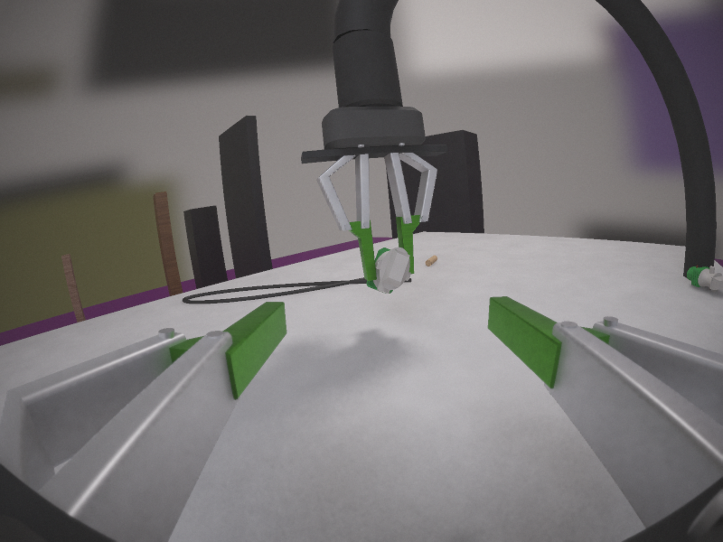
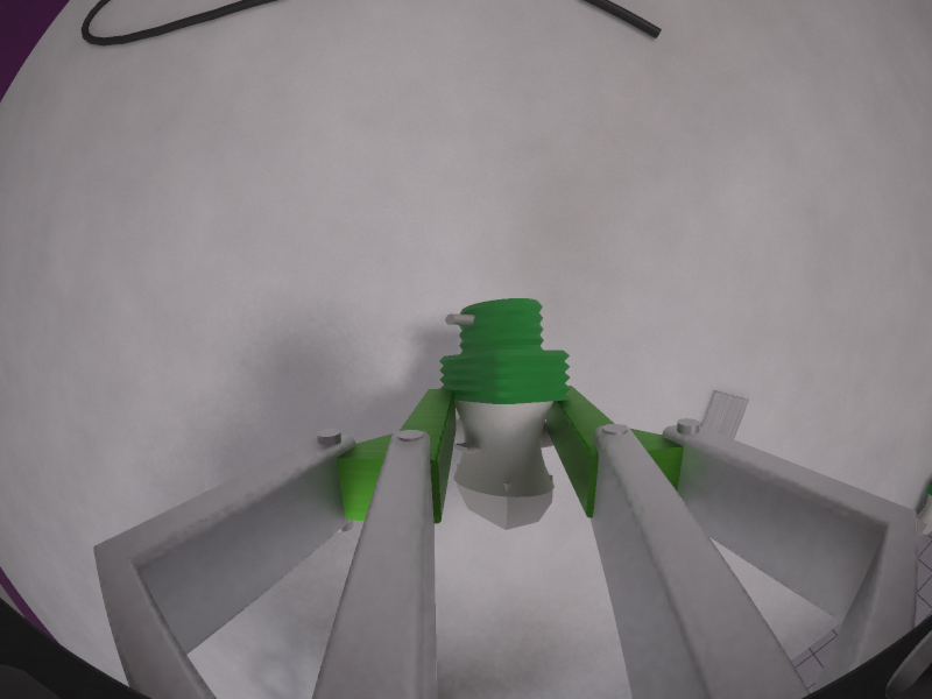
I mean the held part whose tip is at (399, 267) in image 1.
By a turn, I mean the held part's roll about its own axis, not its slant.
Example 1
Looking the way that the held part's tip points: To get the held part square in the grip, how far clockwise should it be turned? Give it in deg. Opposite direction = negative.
29

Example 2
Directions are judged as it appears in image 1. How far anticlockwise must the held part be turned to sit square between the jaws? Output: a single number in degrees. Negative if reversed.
29

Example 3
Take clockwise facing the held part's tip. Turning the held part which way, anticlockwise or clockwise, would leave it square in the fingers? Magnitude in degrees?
anticlockwise, 29°
